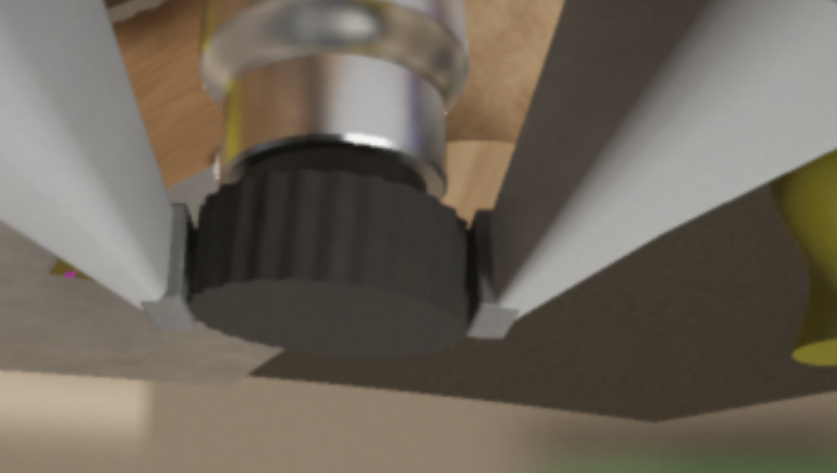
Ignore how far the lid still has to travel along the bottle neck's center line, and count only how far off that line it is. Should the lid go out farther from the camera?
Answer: Yes

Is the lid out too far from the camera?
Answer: No

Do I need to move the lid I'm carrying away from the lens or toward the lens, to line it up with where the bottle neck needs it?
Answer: I need to move it away from the lens.

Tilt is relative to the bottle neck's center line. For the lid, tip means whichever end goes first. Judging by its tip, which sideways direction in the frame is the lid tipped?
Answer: Right

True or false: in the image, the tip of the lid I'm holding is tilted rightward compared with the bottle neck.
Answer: True

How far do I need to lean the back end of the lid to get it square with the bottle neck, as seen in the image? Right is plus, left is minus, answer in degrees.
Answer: 4°
